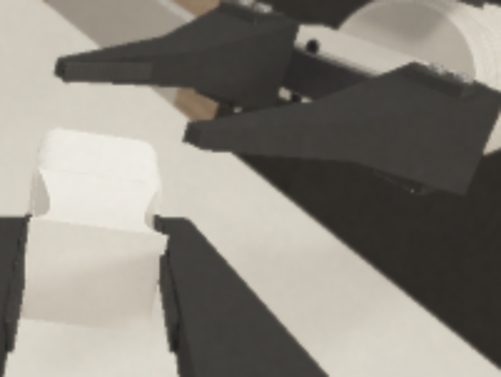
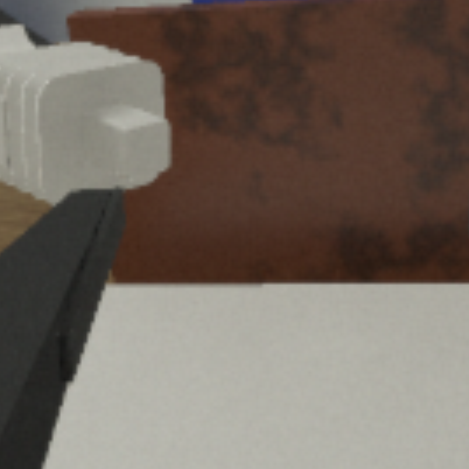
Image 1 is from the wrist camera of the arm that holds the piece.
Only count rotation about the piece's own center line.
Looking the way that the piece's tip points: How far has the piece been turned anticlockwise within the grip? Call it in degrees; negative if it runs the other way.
-8
